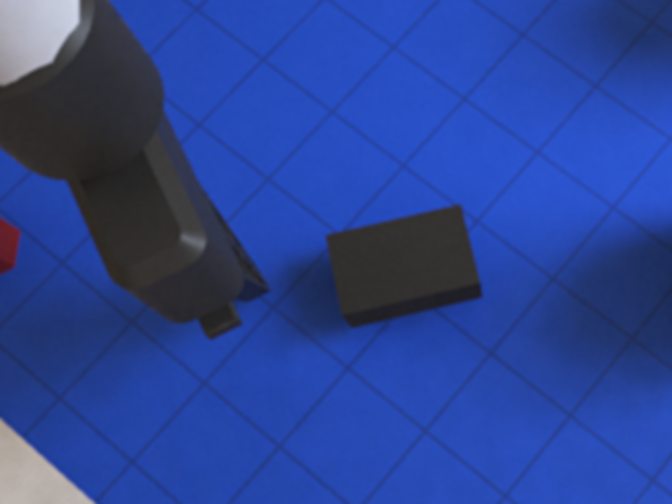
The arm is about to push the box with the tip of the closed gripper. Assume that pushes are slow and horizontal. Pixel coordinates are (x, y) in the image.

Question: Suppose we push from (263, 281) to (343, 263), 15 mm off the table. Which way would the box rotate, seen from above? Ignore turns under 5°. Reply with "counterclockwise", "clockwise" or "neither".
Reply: neither
